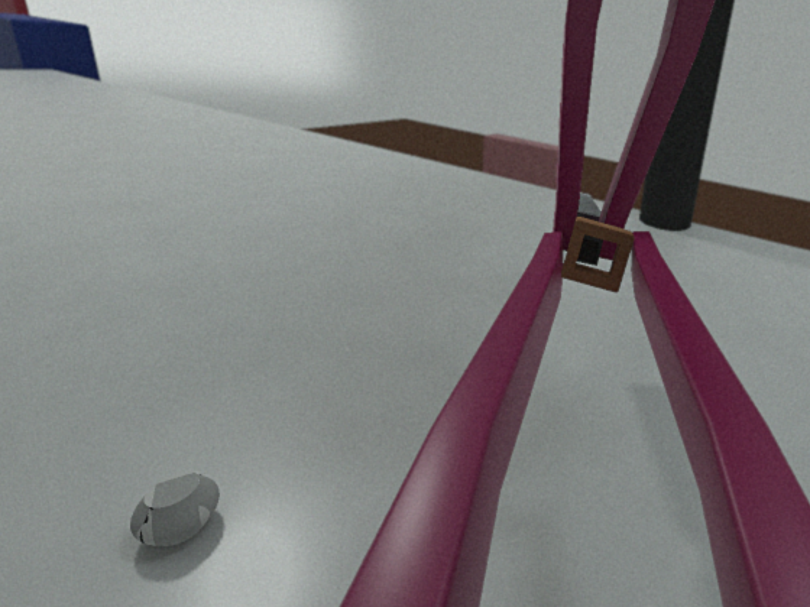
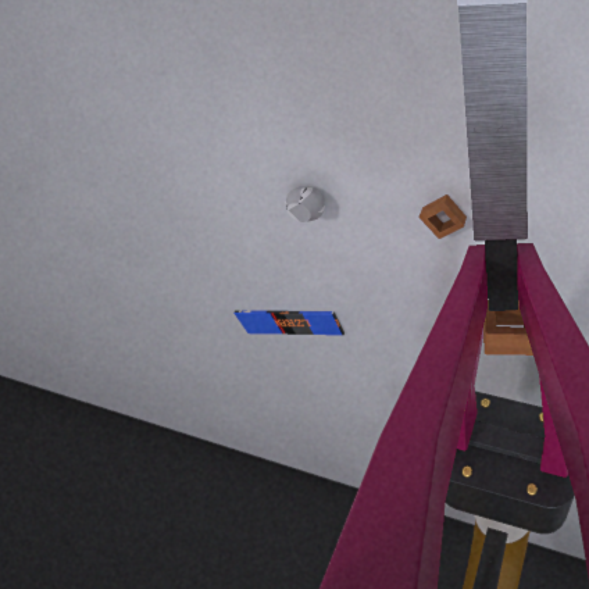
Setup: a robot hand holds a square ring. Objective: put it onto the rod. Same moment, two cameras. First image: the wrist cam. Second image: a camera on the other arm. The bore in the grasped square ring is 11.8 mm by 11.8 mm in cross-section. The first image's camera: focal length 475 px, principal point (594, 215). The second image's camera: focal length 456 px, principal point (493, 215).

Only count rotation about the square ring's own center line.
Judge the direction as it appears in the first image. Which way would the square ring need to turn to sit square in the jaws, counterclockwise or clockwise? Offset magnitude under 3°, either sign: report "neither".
counterclockwise
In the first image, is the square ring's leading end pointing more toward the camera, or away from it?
away
